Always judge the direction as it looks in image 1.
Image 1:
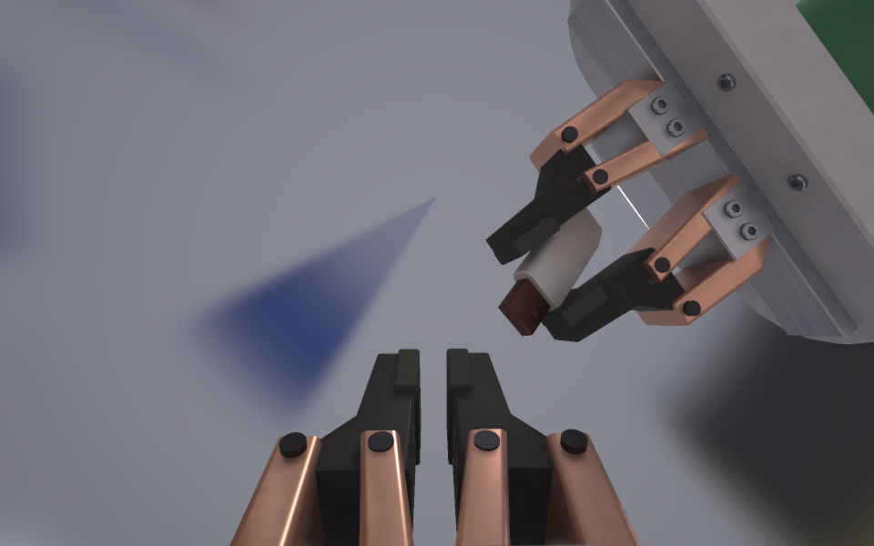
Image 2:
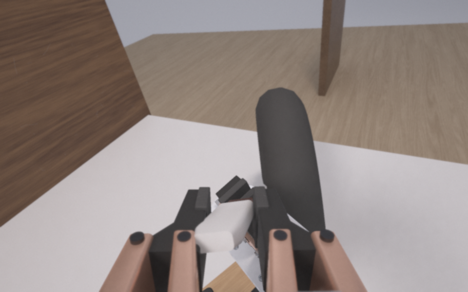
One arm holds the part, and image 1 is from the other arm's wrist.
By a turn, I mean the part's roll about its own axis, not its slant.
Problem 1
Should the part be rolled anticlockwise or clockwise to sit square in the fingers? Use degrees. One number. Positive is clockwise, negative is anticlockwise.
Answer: -10.0

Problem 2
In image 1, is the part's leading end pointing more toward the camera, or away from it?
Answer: Toward

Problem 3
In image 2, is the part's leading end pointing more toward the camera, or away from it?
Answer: Away
